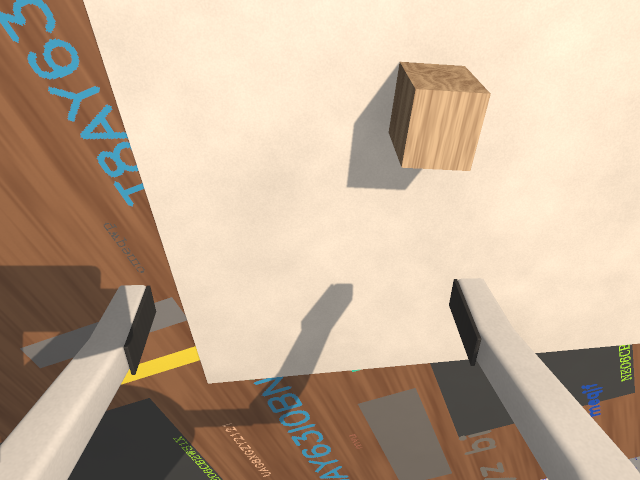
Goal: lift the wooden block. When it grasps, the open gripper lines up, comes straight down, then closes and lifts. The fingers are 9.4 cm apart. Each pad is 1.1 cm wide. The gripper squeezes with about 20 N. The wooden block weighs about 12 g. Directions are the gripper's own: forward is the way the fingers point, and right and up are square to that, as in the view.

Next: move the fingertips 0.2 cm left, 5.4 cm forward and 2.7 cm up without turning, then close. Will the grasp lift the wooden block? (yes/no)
no

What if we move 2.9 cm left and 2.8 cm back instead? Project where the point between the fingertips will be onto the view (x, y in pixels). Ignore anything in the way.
(198, 363)

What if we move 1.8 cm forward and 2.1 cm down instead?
(303, 307)
